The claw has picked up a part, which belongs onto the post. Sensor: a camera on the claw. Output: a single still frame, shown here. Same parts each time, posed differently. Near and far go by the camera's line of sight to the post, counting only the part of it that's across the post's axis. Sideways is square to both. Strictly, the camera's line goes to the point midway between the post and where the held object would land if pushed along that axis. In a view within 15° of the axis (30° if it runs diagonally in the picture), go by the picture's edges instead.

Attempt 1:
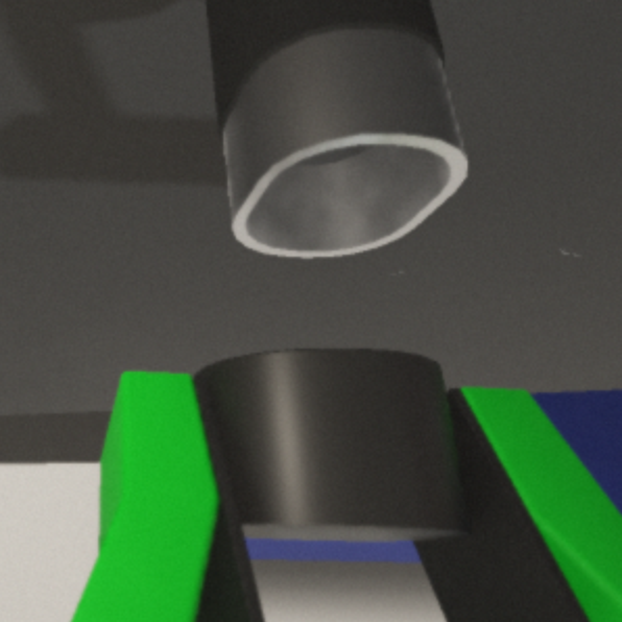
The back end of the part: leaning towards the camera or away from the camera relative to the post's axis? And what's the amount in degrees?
Away, 4 degrees
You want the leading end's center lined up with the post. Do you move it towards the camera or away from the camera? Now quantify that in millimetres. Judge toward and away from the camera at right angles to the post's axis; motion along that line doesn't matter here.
Towards, 5.6 mm
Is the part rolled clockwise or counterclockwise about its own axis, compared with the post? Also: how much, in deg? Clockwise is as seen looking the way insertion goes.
Counterclockwise, 7 degrees

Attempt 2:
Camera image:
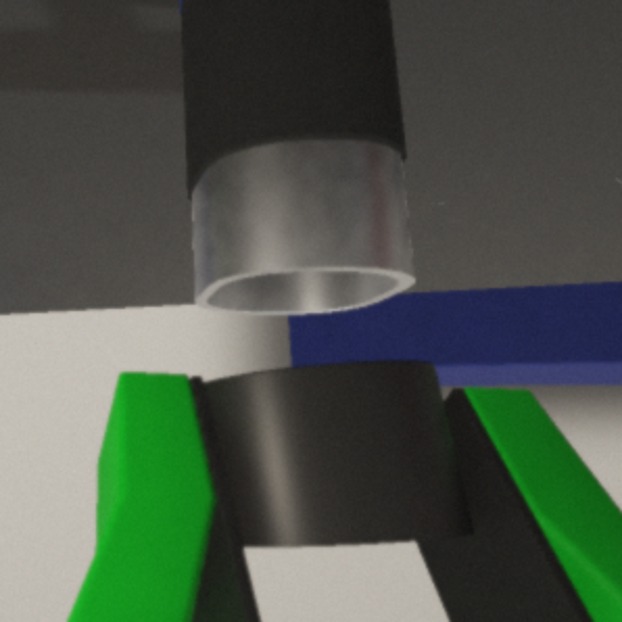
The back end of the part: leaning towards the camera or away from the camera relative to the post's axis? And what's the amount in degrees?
Towards, 1 degree
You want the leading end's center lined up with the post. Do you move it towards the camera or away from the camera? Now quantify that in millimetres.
Away, 3.1 mm
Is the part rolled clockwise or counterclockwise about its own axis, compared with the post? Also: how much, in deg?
Counterclockwise, 1 degree
